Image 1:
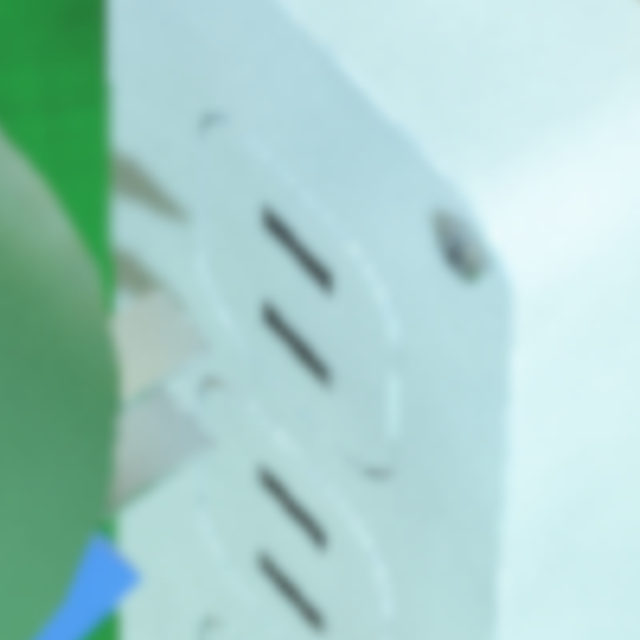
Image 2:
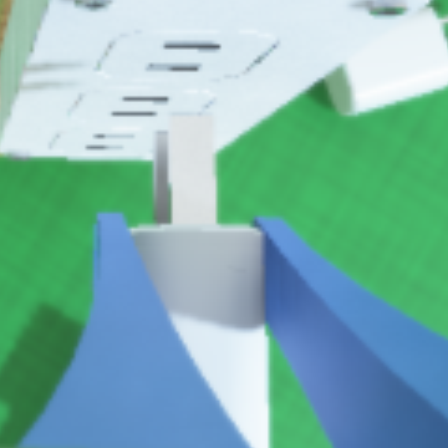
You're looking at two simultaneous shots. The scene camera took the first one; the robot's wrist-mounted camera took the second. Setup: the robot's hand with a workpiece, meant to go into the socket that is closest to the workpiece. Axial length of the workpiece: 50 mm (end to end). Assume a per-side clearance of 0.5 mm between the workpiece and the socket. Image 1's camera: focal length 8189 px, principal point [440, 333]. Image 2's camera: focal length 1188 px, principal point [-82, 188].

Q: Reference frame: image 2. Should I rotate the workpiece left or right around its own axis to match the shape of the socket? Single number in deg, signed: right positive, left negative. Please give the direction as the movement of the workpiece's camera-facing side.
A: 1
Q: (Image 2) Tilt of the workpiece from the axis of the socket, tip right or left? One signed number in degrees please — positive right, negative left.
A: -1
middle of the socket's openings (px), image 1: [296, 297]
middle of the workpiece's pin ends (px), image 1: [188, 367]
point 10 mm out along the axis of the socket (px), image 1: [186, 367]
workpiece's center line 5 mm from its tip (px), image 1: [133, 403]
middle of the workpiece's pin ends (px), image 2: [182, 122]
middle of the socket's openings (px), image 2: [182, 57]
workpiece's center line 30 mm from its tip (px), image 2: [185, 326]
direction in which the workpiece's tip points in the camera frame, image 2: [0.01, -0.99, 0.14]
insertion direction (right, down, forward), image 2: [0.03, -0.99, 0.14]
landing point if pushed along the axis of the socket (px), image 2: [181, 57]
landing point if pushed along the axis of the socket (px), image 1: [296, 299]
